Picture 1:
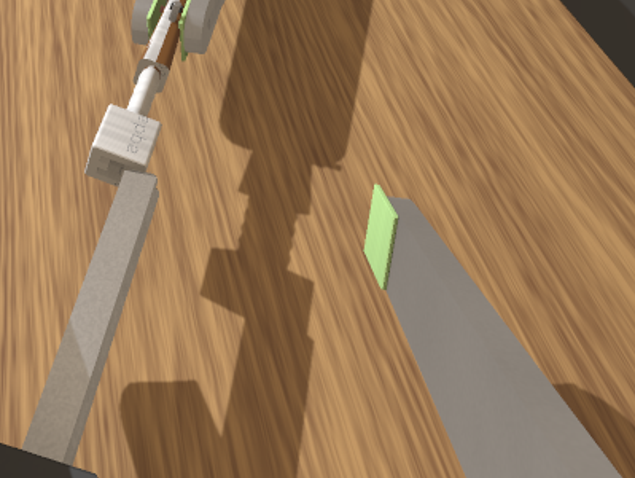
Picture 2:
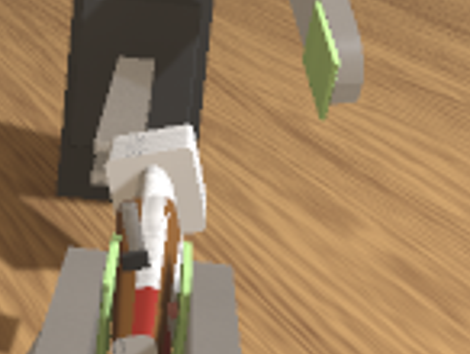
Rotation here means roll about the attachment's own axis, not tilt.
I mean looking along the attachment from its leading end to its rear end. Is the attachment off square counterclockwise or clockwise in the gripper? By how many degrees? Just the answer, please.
17° clockwise
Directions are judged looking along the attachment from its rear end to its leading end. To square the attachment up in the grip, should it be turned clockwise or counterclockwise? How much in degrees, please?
17° clockwise
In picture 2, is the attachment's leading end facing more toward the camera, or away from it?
away
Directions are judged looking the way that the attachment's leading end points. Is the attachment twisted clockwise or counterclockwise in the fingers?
counterclockwise
